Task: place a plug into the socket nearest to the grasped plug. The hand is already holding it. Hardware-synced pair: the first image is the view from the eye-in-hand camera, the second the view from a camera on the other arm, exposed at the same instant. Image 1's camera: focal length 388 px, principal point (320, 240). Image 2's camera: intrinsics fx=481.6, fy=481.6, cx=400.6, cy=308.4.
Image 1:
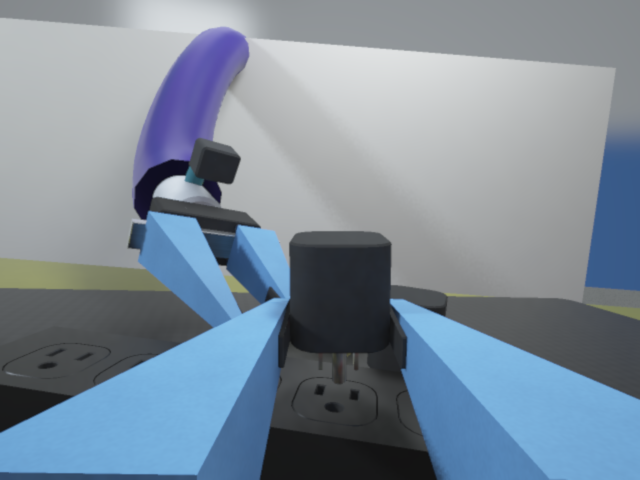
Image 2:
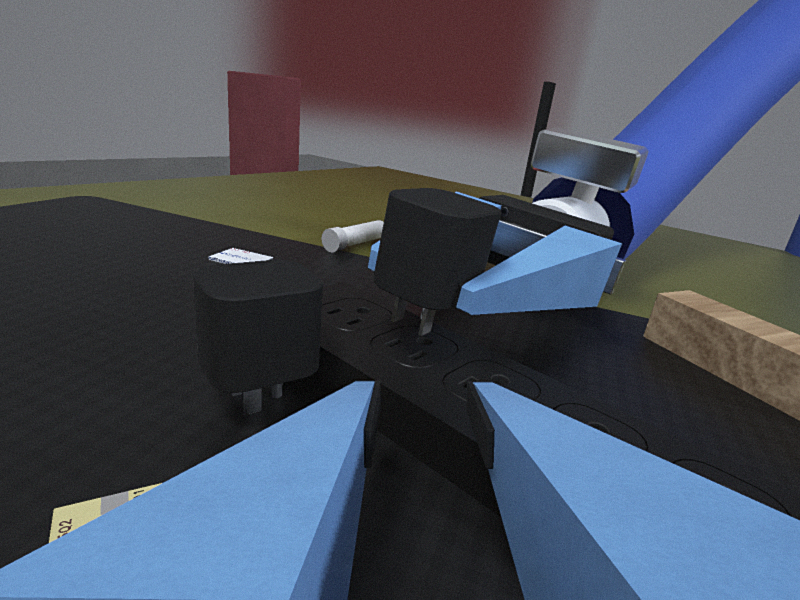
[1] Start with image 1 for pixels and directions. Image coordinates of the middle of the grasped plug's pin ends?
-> (338, 373)
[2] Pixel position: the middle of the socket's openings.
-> (336, 398)
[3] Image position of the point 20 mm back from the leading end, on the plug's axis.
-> (338, 318)
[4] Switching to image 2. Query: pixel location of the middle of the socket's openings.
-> (414, 344)
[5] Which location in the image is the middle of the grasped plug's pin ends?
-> (417, 323)
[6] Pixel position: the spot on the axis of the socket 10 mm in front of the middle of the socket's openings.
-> (418, 322)
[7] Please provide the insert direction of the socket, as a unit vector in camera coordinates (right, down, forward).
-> [-0.11, 0.91, 0.39]
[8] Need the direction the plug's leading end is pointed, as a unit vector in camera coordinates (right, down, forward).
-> [-0.20, 0.89, 0.40]
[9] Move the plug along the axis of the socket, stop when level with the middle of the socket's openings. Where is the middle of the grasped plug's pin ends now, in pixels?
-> (414, 344)
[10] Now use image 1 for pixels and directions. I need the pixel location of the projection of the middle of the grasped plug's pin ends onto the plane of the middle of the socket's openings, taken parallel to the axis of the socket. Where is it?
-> (336, 398)
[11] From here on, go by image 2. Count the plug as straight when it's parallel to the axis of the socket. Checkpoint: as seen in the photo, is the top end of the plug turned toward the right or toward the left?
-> right
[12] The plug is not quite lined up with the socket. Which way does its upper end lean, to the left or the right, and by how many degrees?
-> To the right, 5.2°
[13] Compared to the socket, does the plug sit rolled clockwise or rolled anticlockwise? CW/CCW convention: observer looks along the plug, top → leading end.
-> Anticlockwise
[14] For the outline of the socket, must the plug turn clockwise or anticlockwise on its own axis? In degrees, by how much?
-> Clockwise, 7.2 degrees
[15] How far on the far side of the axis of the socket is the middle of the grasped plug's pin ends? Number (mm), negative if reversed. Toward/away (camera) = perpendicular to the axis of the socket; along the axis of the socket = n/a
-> 0.1
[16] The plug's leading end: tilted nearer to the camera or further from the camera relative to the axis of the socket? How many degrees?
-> Further, 0.3 degrees
